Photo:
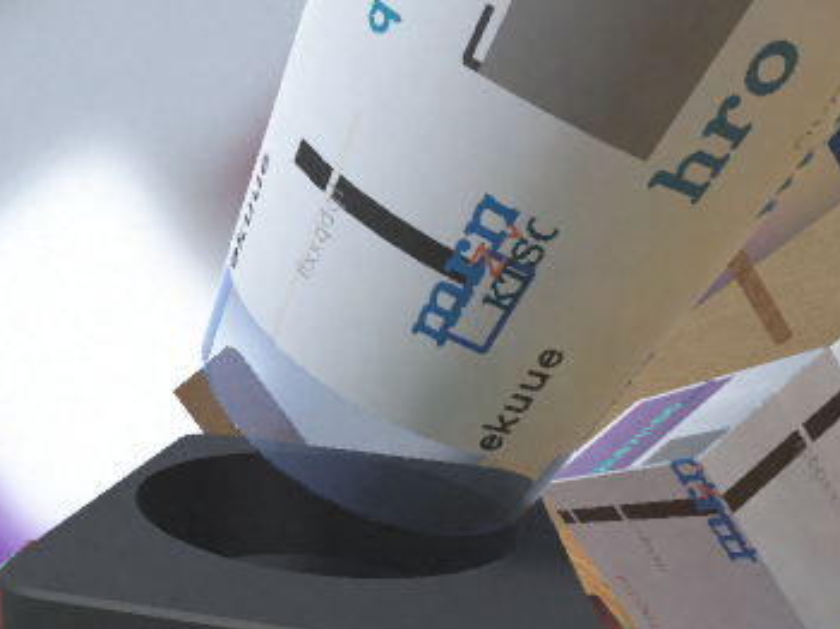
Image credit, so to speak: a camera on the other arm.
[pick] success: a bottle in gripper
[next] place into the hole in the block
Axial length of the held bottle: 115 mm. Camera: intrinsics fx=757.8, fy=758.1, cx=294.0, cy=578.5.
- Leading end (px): [372, 410]
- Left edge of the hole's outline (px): [143, 481]
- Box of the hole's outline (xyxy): [135, 452, 520, 578]
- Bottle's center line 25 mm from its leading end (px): [454, 258]
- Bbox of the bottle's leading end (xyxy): [211, 311, 519, 534]
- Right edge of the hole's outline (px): [517, 522]
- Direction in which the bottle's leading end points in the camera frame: [-0.35, 0.63, 0.69]
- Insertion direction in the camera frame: [-0.08, 0.91, 0.40]
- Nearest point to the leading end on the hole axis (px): [337, 414]
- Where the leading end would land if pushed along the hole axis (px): [362, 494]
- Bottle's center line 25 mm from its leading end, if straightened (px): [395, 230]
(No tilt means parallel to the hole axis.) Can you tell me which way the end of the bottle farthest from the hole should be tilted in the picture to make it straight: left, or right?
Left
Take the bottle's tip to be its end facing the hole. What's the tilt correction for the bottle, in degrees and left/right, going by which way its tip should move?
18° right
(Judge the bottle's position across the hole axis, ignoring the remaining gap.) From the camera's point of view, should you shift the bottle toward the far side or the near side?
The near side
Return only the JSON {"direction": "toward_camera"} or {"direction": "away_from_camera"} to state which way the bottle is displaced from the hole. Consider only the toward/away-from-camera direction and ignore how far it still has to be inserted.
{"direction": "away_from_camera"}
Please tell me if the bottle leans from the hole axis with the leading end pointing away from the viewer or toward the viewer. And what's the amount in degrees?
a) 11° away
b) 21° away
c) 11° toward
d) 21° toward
b
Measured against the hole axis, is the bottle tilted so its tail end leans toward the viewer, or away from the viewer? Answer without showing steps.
Toward
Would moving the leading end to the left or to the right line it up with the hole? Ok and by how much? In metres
Left, 0.0052 m
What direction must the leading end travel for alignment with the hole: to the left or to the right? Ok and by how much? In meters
Left, 0.0052 m
